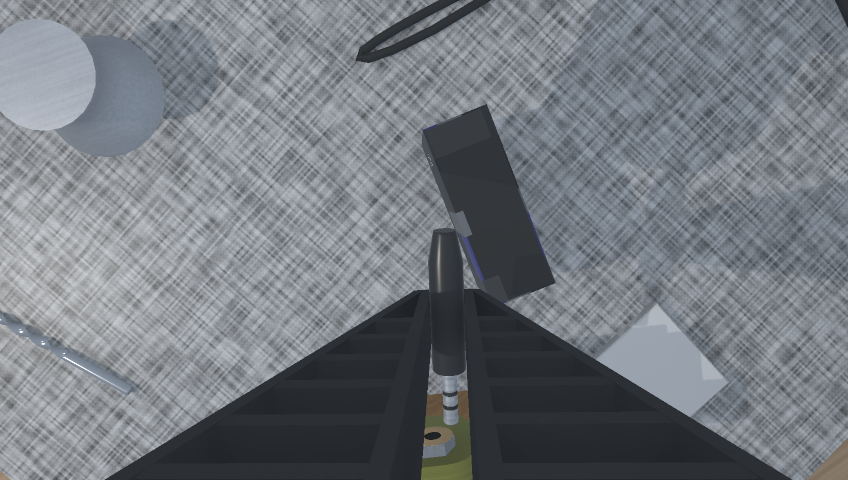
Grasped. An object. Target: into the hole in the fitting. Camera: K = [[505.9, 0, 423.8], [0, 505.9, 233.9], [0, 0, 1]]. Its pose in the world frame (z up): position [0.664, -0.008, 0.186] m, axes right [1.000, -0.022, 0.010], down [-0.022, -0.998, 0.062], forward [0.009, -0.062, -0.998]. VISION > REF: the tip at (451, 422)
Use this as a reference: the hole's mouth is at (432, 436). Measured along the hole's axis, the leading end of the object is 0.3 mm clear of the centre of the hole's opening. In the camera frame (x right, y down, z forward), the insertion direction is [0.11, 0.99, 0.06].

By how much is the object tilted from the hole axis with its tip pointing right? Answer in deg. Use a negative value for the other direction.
-3.9

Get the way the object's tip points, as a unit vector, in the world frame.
[0.02, -0.99, -0.14]

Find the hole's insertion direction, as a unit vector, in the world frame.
[0.09, -1.00, 0.00]

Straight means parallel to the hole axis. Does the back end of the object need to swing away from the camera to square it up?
Yes

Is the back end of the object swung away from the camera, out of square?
No

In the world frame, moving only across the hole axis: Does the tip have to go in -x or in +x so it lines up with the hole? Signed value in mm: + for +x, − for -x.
-4.6

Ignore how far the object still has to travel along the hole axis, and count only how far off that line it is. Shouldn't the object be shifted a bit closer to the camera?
Yes

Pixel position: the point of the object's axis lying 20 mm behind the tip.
(448, 344)

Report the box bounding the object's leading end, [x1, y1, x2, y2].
[446, 419, 456, 425]

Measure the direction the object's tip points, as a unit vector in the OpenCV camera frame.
[0.04, 0.98, 0.20]

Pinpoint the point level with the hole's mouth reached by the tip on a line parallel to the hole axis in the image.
(451, 424)

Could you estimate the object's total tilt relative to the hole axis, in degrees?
8.8
